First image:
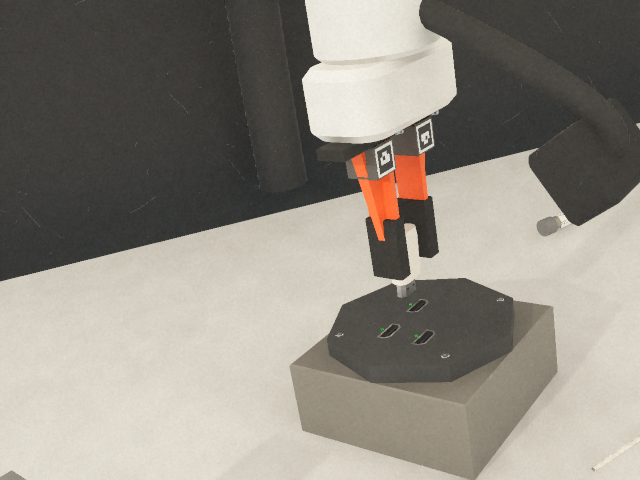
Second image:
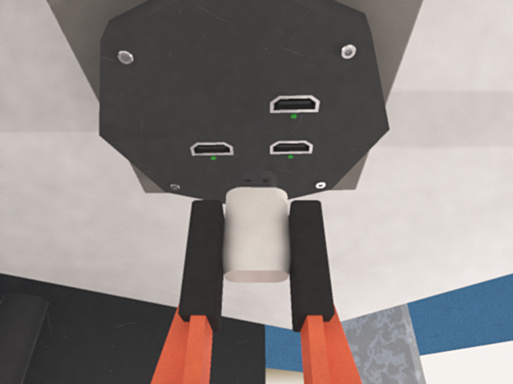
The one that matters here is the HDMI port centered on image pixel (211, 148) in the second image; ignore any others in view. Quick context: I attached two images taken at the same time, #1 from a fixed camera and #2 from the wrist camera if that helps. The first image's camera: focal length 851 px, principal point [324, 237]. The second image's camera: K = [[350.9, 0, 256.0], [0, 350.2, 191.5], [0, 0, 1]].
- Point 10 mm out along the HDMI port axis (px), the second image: [209, 168]
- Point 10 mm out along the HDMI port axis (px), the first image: [416, 290]
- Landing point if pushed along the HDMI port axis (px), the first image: [411, 321]
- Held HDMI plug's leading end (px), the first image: [407, 292]
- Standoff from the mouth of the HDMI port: 18.4 mm
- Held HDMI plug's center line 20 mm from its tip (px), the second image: [256, 223]
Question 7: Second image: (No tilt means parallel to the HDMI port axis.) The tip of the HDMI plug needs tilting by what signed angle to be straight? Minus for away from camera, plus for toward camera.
+2.8°
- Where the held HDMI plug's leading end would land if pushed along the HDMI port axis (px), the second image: [256, 137]
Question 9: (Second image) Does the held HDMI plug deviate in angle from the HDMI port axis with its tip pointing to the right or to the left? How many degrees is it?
0.5° right
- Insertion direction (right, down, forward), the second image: [0.00, -0.82, 0.57]
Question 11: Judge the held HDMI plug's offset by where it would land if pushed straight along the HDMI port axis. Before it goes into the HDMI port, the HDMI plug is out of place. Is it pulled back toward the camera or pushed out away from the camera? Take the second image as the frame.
Pulled back
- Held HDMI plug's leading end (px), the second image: [256, 175]
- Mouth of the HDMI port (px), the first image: [418, 306]
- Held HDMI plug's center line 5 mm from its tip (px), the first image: [407, 284]
